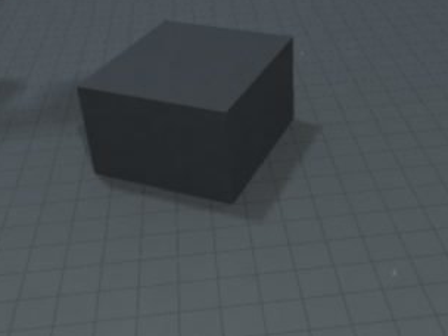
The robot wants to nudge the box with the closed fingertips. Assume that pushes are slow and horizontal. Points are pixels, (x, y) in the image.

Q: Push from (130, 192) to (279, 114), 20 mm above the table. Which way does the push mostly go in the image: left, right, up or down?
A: right

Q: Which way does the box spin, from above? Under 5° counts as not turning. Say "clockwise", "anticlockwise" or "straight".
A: anticlockwise
